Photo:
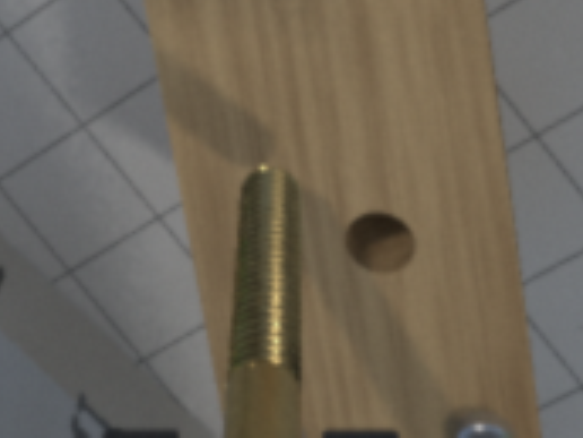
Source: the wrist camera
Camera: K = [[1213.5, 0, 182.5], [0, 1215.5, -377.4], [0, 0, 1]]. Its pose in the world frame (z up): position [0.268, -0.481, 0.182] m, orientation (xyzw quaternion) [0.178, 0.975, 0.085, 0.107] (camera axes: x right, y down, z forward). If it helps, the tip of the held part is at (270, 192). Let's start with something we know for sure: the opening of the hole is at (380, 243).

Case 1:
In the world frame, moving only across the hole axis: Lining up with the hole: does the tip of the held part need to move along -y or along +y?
+y
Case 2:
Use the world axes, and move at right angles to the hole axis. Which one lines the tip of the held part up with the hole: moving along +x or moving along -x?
-x
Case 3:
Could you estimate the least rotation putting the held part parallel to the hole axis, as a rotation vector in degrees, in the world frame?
[2, 5, 0]
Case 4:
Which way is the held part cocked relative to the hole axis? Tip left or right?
left
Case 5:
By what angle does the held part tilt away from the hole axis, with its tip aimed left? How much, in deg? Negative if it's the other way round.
5
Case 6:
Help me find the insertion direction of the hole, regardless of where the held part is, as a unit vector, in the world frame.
[0.00, 0.00, -1.00]
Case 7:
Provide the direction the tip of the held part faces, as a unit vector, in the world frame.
[0.08, -0.03, -1.00]
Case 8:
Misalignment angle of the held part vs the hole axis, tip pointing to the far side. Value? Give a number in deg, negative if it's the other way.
0
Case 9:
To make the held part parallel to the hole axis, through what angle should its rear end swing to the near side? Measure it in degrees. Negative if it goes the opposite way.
0
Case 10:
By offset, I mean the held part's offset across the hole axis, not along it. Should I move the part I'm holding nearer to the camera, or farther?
I should move it farther.
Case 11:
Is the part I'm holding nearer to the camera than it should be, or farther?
It's nearer than it should be.
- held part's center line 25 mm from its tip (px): (263, 409)
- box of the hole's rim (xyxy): [345, 212, 415, 273]
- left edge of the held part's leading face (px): (240, 188)
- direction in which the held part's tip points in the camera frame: [0.09, -0.20, 0.97]
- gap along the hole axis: 4.5 mm
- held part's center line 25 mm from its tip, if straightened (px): (234, 406)
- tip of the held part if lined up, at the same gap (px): (379, 275)
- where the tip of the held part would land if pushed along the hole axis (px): (275, 162)
